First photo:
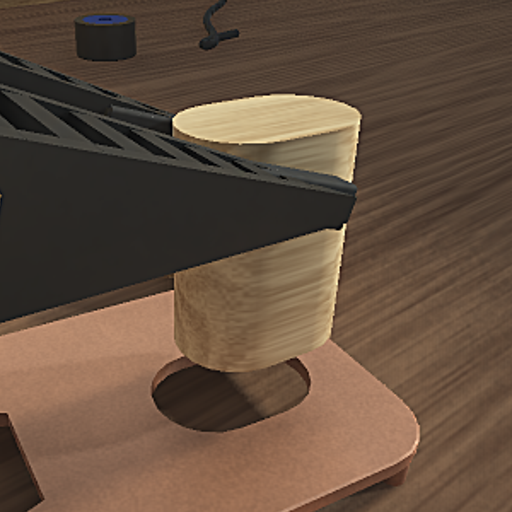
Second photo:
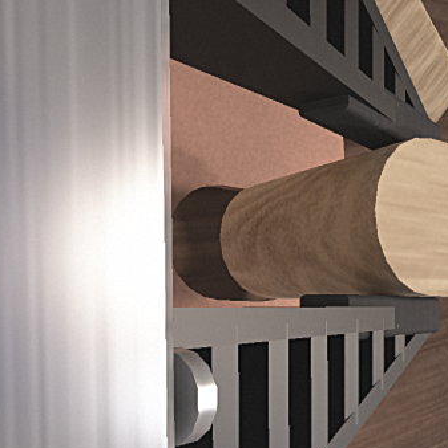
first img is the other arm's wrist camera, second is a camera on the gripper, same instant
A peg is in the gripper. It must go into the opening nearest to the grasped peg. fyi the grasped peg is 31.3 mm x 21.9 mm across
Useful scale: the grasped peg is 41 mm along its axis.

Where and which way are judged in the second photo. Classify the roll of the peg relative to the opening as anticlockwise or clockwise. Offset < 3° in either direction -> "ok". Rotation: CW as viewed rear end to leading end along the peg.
ok
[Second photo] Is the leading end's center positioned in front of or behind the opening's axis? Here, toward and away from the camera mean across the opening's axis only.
Behind
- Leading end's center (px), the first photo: (253, 329)
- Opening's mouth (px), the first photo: (231, 382)
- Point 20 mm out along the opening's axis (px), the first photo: (237, 297)
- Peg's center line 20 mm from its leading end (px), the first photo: (259, 234)
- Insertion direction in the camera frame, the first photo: [-0.01, 0.84, 0.54]
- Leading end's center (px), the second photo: (291, 243)
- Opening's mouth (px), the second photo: (242, 245)
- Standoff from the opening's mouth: 11 mm
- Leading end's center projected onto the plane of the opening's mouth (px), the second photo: (259, 246)
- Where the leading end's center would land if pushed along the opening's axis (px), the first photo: (249, 375)
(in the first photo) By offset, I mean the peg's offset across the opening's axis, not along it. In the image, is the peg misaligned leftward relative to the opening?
No
